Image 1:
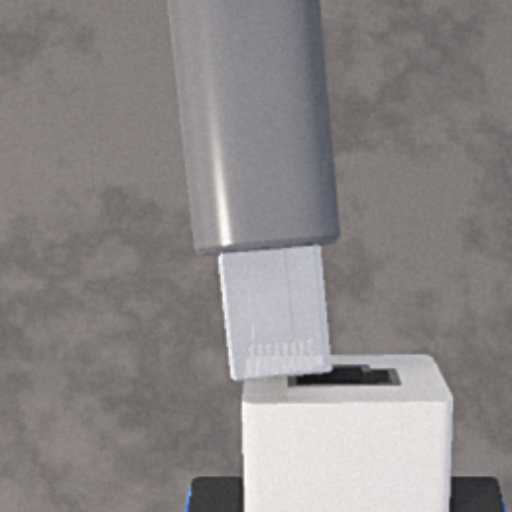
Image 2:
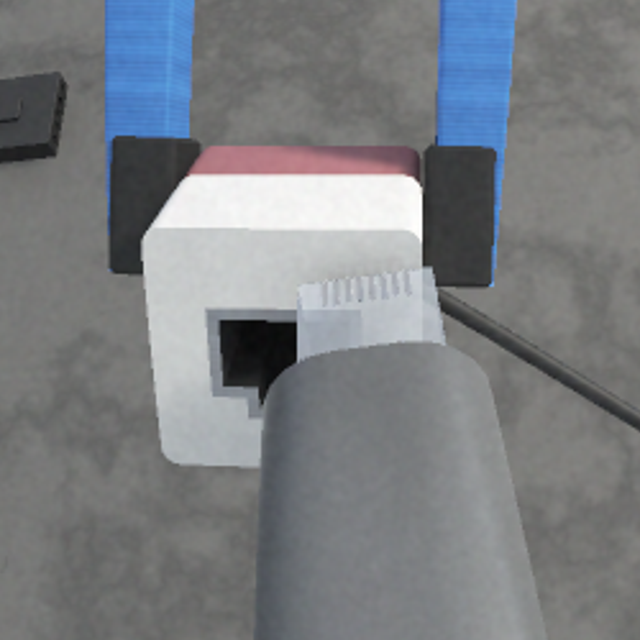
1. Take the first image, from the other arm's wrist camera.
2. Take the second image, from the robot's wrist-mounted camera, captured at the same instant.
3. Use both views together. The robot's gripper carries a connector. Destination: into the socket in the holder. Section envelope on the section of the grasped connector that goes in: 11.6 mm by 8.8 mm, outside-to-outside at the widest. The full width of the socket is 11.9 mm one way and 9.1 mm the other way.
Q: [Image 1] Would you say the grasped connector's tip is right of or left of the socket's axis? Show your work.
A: Tip at (280, 375), socket at (343, 377)
Gap along the axis ≈ 1.8 mm
Pushed straight in, it lands at (281, 390)
Its miss has a component of 62.3 px left
Scale that way ≈ 8.06 px/mm
Offset = 62.3 / 8.06 = 7.7 mm
So: Left
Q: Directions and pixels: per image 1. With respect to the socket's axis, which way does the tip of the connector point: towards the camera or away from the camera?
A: Towards
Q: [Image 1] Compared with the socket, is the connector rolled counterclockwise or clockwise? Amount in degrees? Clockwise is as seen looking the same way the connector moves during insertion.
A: 7° counterclockwise
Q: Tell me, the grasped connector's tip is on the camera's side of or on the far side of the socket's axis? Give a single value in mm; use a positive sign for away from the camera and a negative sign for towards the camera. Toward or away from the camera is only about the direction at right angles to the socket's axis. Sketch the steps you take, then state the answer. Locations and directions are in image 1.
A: Image 1: tip at (280, 375), socket at (343, 377)
Image 2: tip at (369, 305), socket at (284, 354)
Let g be the gap along the axis, d the offset away from image 1's camera, and s the offset to the right in image 1
s ≈ -7.7 mm
In image 1 it looks 0.3 mm out along the axis: 0.97 g + 0.24 d + 0.01 s = 0.3
In image 2 it looks -5.9 mm out along the axis: 0.46 g + 0.87 d + 0.21 s = -5.9
Solving: g = 1.8 mm, d = -5.9 mm
So: -5.9
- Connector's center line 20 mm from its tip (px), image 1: (263, 205)
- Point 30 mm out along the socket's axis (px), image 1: (343, 127)
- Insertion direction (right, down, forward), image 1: [0.01, 0.93, 0.37]
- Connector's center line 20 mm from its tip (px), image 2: (383, 461)
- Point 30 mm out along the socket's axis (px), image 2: (237, 550)
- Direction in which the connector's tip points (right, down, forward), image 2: [-0.08, -0.43, 0.90]
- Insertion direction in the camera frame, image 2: [0.00, -0.26, 0.97]
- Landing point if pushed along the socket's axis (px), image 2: (370, 297)
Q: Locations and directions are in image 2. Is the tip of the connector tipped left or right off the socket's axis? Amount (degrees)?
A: 7° left
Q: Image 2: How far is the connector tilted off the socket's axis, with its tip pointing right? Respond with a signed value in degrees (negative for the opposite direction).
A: -7
